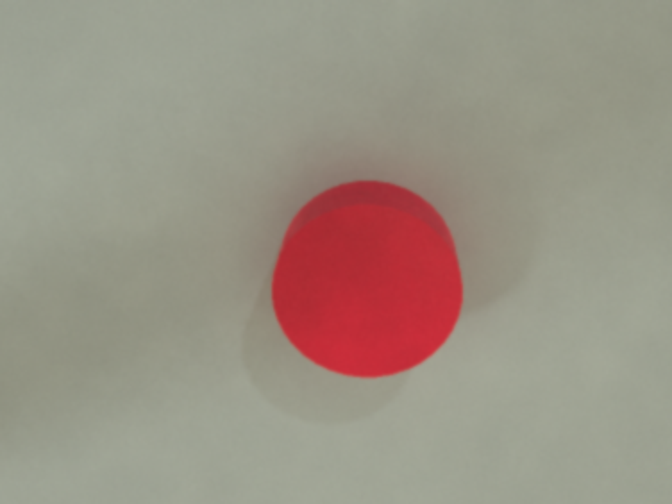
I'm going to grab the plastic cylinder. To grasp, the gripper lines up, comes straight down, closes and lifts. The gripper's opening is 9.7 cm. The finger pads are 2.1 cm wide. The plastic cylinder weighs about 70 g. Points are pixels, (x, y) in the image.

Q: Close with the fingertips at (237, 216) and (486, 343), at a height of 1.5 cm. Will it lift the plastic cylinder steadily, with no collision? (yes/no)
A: yes
